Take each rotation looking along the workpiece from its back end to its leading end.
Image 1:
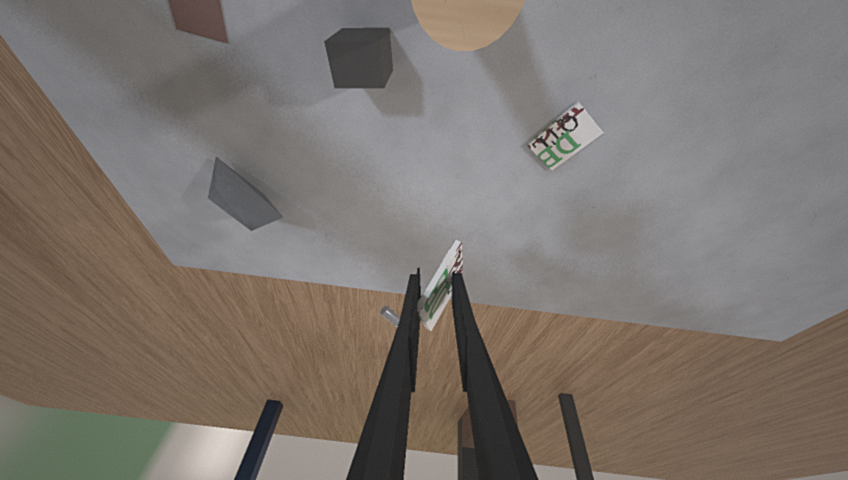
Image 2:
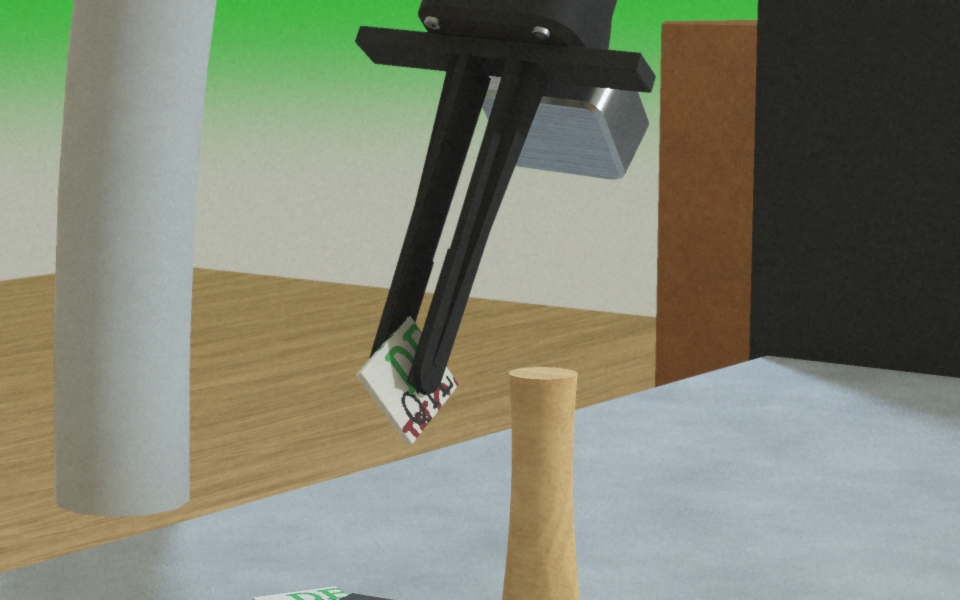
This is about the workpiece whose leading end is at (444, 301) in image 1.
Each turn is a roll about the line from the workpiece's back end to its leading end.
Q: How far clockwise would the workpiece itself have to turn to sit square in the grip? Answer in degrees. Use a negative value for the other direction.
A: -32
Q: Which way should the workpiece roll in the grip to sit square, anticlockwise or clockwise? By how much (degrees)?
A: Anticlockwise, 32 deg
